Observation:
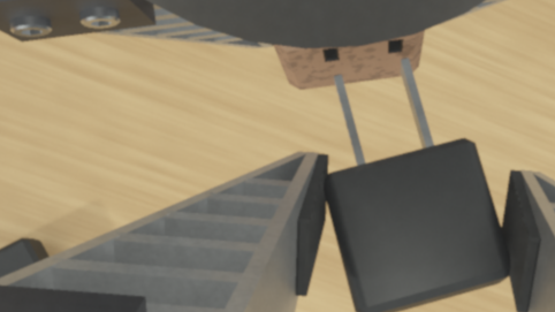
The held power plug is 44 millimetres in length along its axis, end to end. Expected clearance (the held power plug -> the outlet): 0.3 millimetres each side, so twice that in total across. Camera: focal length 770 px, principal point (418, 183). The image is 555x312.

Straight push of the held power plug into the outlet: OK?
Not yet. Swing the held power plug's back end 7 degrees left and 4 degrees away from the camera, pivoting on its tip. Move the held power plug 1 mm left and 6 mm away from the camera. Then guide it straight in.
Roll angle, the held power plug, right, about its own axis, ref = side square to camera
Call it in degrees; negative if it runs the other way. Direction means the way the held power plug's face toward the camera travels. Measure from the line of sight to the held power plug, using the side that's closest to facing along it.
4
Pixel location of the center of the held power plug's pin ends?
(371, 71)
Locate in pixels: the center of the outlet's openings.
(363, 50)
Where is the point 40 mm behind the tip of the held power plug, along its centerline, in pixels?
(429, 277)
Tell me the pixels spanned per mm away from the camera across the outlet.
1.7
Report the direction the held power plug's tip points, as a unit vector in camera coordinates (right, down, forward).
[-0.27, -0.94, 0.21]
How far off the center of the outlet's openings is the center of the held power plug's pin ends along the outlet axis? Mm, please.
6 mm
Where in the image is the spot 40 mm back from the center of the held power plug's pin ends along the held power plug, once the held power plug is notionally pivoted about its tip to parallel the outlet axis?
(403, 283)
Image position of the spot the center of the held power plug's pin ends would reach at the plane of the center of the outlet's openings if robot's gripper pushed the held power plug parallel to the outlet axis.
(366, 40)
